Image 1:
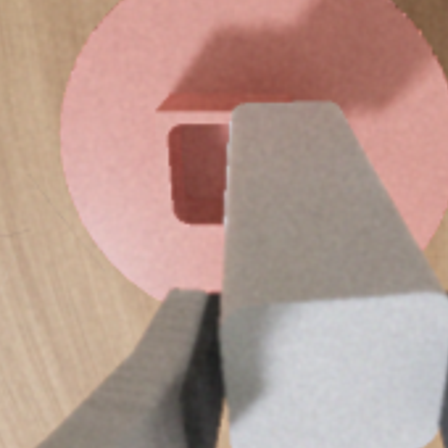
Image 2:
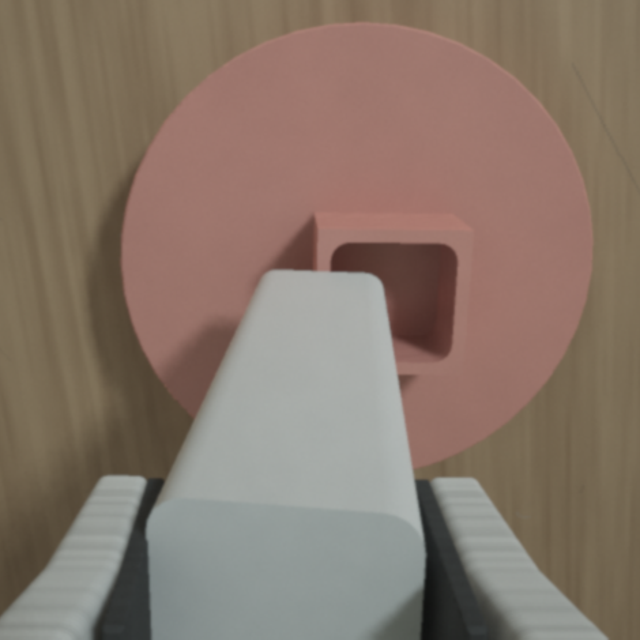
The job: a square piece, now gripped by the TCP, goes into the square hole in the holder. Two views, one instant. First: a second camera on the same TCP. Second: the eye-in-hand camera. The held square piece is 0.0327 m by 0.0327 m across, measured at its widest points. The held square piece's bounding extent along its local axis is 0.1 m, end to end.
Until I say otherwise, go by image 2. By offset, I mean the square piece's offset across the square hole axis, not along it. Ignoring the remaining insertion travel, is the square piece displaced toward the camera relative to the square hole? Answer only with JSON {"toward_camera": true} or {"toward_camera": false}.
{"toward_camera": false}
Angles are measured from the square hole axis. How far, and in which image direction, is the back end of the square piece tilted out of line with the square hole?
5° to the left
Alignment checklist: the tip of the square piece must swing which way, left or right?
left
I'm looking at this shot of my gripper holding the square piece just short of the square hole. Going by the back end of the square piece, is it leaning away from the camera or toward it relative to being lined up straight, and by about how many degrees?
Toward the camera, 2°
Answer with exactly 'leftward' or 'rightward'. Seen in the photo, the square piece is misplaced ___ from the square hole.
leftward
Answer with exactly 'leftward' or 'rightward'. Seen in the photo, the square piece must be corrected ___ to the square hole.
rightward
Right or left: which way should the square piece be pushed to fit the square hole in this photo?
It should be pushed to the right.
